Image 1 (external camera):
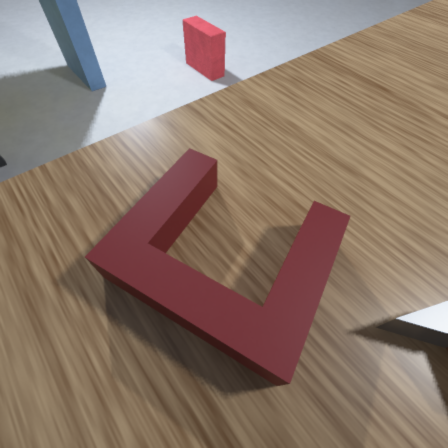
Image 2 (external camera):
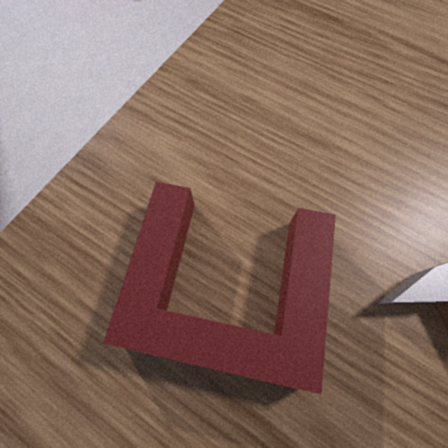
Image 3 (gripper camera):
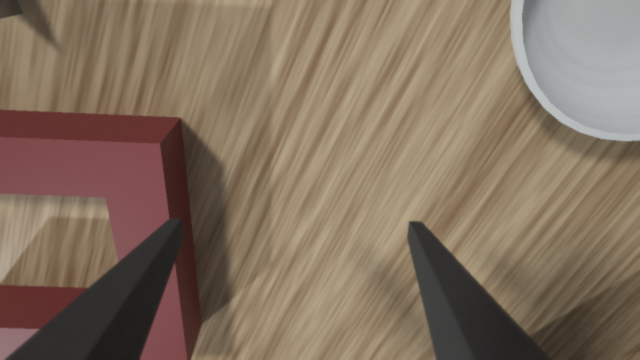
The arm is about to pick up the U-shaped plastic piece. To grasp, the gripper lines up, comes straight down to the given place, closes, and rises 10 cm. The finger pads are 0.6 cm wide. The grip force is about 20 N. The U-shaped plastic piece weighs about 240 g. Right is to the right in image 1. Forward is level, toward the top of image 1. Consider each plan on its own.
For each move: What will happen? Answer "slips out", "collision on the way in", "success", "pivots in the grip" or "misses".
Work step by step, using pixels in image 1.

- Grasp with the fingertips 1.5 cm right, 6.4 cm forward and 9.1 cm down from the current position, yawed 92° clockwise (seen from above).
Open fingertips: [217, 337] and [314, 397]
Their height above the table: 0.8 cm
Way in: a finger hits the U-shaped plastic piece at [215, 332].
Answer: collision on the way in

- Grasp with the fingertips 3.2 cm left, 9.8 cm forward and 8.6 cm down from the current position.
Open fingertips: [156, 350] and [209, 263]
Their height above the table: 1.4 cm
Way in: clear.
The fingers overlap it by 1.8 cm from their tips.
Width at the pads: 2.6 cm
Once gripped, the pads press on it head-on.
Weight: about 240 g
Center of mass: [217, 259], 3.5 cm horizontally from the middle of where it's gripped
The pads can hold that.
Answer: success

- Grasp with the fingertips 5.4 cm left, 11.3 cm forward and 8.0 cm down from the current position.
Open fingertips: [119, 318] and [178, 238]
Their height above the table: 2.0 cm
Way in: clear.
The fingers overlap it by 1.2 cm from their tips.
Width at the pads: 2.6 cm
Once gripped, the pads press on it head-on.
Weight: about 240 g
Center of mass: [217, 259], 4.4 cm horizontally from the middle of where it's gripped
The pads can hold that.
Answer: success
